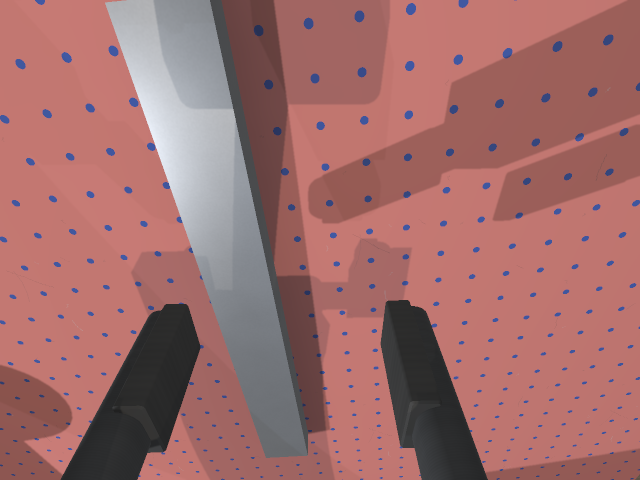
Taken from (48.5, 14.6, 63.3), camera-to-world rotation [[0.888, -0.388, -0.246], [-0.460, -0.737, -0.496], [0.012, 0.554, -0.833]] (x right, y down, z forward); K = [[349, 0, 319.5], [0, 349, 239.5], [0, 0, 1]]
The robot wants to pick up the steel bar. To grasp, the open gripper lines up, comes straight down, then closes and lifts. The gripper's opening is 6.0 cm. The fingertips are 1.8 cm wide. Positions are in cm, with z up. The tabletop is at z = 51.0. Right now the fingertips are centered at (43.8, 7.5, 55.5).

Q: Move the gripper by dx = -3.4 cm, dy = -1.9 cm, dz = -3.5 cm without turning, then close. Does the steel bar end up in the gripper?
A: Yes.

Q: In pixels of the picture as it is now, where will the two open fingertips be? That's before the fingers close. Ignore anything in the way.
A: (183, 318) and (315, 316)
